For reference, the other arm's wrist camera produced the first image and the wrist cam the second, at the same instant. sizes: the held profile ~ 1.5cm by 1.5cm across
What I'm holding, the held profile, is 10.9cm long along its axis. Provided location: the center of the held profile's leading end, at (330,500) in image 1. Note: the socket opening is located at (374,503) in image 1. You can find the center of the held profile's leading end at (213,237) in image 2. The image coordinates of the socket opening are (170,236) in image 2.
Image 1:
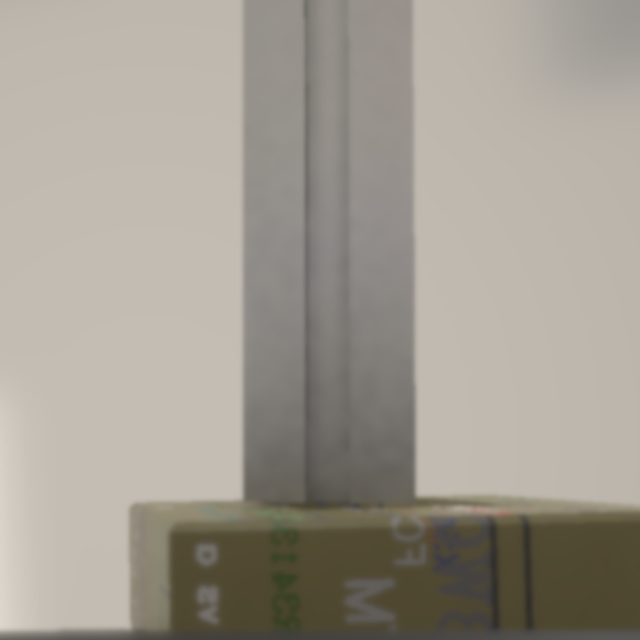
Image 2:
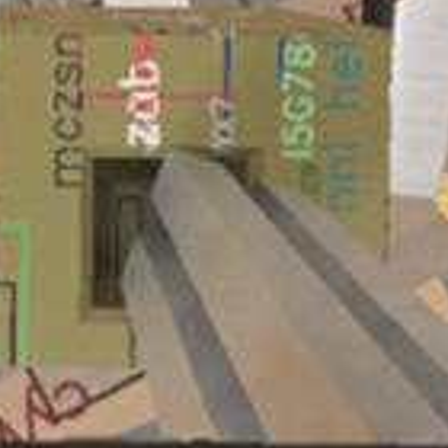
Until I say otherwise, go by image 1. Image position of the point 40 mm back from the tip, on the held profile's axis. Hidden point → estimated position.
(329,89)

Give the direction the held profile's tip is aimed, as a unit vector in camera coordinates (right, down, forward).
[-0.01, 1.00, -0.04]

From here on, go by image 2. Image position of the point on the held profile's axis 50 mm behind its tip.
(296,371)

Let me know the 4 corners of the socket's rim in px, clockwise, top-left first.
(94,158), (250,160), (247,313), (92,311)

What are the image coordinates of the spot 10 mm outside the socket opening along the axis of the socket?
(182,255)

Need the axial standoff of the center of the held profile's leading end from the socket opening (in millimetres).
0 mm

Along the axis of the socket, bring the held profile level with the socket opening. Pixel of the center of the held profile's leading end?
(212,237)

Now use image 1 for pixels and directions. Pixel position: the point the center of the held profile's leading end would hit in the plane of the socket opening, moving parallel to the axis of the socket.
(330,504)

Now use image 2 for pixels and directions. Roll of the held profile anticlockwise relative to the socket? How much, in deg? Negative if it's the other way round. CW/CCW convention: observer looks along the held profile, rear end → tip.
-19

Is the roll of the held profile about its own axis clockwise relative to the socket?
Yes

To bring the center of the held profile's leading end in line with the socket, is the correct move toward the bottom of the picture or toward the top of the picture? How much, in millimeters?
0 mm

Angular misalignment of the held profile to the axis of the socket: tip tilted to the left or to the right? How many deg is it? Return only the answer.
Right, 1 degree

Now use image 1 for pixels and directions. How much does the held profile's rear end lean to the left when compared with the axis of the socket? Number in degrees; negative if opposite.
-1

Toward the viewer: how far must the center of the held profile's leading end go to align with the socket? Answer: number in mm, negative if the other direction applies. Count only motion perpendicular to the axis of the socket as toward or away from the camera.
-1

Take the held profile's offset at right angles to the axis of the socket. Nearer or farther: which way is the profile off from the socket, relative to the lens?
Nearer
